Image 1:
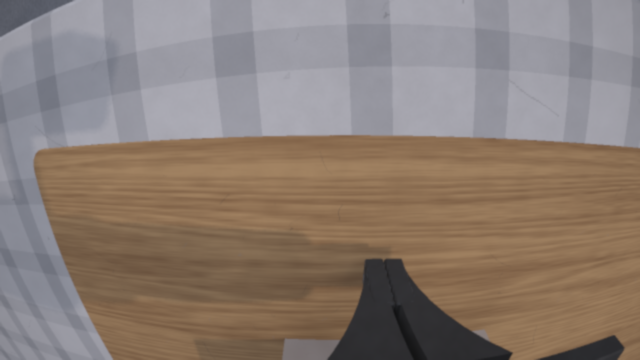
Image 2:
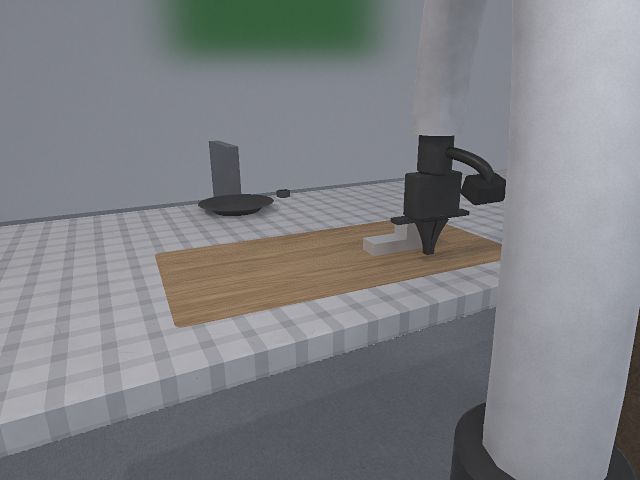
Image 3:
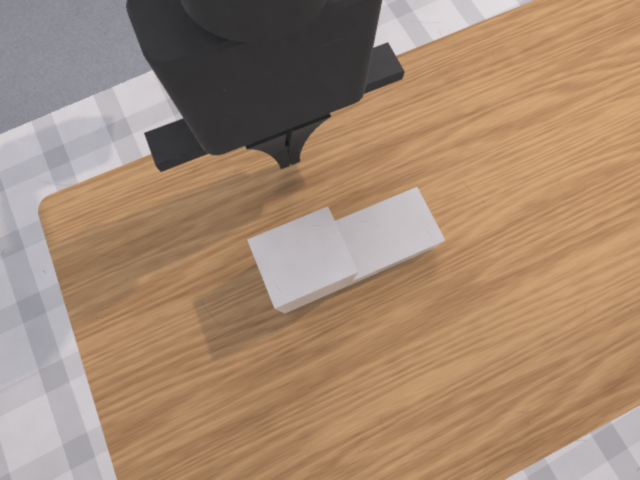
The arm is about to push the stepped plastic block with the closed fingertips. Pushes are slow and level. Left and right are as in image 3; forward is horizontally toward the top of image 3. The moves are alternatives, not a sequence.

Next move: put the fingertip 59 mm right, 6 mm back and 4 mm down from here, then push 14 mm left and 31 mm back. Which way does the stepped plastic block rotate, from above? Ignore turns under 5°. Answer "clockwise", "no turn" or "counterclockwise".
clockwise

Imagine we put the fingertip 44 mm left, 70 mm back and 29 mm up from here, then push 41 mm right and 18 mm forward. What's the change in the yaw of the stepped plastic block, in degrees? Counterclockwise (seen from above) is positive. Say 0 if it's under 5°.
-6

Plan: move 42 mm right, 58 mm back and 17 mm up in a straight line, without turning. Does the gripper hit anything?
Yes.
